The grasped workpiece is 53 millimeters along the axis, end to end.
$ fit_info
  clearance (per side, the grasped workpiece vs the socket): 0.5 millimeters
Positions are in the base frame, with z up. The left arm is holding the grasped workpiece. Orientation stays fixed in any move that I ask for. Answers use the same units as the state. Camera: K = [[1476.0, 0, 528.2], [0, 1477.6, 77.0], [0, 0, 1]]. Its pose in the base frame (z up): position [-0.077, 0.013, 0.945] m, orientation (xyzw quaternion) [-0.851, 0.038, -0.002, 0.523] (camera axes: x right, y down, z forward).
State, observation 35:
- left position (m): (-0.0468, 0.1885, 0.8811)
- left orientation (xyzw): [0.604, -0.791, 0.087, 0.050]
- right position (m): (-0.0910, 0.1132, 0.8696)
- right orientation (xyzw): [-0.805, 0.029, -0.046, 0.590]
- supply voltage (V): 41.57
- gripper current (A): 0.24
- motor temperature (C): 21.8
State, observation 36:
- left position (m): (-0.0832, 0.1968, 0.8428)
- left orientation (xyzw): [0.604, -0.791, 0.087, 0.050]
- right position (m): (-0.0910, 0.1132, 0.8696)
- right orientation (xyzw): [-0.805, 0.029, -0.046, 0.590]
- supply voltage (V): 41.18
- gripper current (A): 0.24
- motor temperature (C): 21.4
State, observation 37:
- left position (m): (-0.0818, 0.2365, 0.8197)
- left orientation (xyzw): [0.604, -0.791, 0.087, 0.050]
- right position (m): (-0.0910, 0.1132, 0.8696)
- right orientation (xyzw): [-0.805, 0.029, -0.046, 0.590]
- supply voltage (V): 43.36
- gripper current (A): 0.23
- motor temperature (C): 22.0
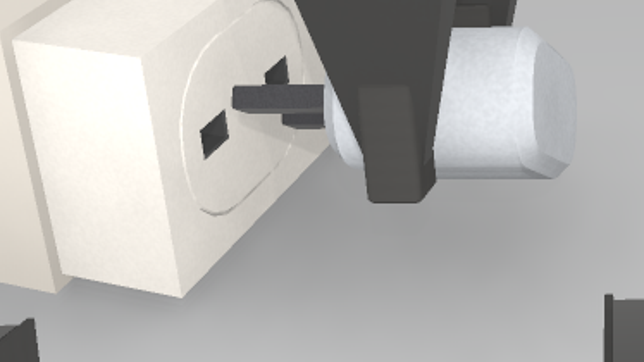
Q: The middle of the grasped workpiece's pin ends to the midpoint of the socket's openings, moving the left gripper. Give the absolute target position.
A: (-0.0849, 0.2380, 0.8197)
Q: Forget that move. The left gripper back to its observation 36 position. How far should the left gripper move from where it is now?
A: (-0.0014, -0.0397, 0.0231)
